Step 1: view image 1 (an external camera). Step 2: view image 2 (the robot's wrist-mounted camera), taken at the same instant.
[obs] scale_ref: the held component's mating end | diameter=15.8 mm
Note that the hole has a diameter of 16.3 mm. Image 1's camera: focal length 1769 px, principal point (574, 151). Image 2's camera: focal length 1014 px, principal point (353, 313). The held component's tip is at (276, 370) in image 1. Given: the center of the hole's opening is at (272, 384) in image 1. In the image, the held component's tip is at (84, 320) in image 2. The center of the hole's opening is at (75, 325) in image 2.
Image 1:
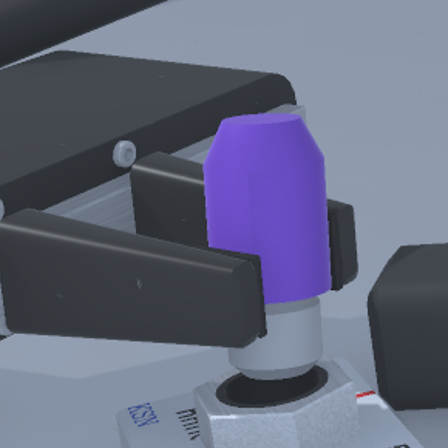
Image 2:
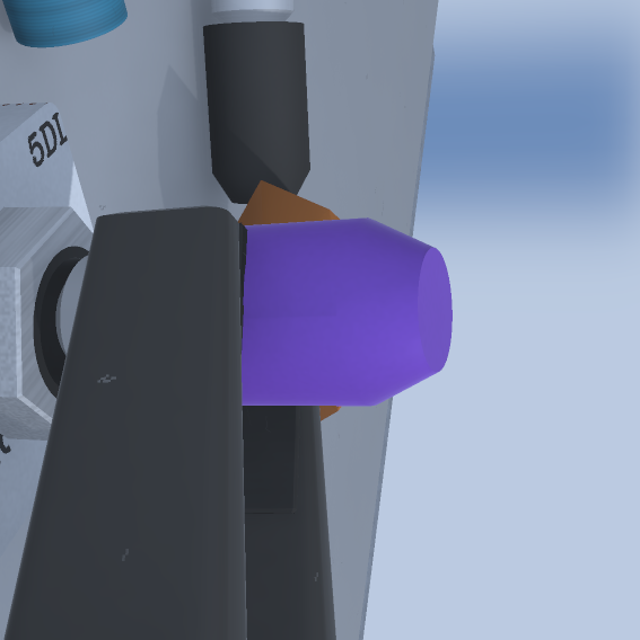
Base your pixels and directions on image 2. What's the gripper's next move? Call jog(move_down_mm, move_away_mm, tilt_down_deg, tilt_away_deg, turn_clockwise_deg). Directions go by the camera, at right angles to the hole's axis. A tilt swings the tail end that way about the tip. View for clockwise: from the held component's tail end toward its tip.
jog(0.6, 1.4, 2, 7, 0)
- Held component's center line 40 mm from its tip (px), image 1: (262, 137)
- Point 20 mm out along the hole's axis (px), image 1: (255, 273)
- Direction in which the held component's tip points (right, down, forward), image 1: [0.03, 0.99, 0.16]
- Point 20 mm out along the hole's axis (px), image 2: (233, 328)
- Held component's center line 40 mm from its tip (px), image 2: (407, 310)
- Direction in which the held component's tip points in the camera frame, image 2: [-0.94, 0.03, 0.35]
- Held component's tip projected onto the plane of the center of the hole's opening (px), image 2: (69, 320)
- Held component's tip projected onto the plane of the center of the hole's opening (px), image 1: (278, 381)
